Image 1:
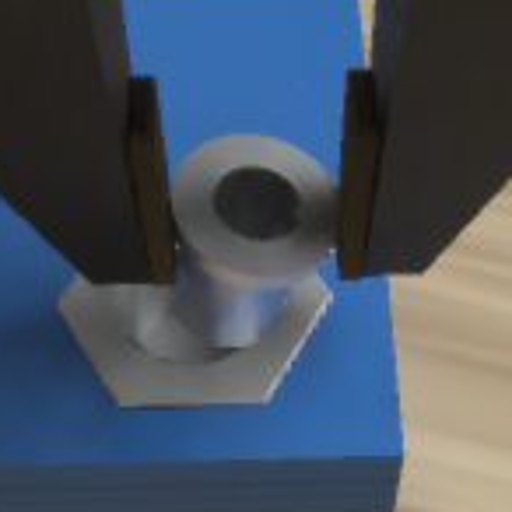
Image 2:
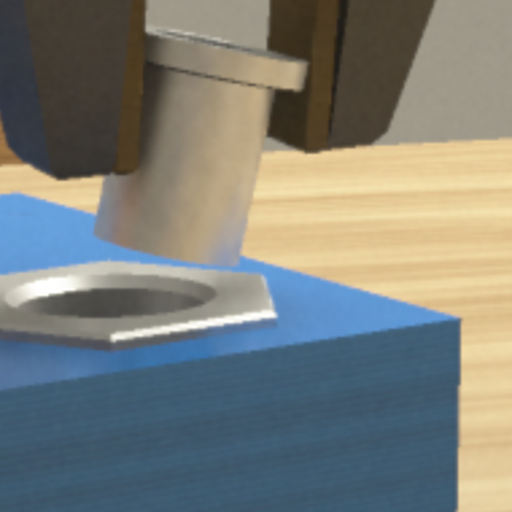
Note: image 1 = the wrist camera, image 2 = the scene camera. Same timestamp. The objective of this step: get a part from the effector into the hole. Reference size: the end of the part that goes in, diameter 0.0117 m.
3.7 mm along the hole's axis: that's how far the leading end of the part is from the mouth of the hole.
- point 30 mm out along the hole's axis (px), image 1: (170, 93)
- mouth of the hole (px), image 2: (110, 295)
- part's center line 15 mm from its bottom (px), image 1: (255, 210)

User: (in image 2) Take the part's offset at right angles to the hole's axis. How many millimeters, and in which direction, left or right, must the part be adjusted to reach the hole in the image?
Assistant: 4.4 mm, left

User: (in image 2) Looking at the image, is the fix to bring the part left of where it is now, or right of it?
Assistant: The fix is to bring it left.
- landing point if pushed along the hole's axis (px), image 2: (166, 295)
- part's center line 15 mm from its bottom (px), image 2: (205, 55)

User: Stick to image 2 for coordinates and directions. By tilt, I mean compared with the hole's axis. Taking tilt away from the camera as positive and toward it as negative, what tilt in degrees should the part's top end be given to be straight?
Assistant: -4°

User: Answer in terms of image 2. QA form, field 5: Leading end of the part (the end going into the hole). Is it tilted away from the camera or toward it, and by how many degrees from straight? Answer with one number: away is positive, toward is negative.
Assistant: -4°

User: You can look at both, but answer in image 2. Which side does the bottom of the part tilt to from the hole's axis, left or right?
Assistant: left

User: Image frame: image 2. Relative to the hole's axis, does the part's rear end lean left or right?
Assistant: right
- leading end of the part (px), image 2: (165, 248)
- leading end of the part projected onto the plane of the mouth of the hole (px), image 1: (227, 317)
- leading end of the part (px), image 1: (226, 296)
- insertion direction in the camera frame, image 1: [0.01, 0.53, 0.85]
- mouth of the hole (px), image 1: (193, 297)

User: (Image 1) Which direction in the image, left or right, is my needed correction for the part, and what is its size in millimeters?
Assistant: Left, 3.3 mm
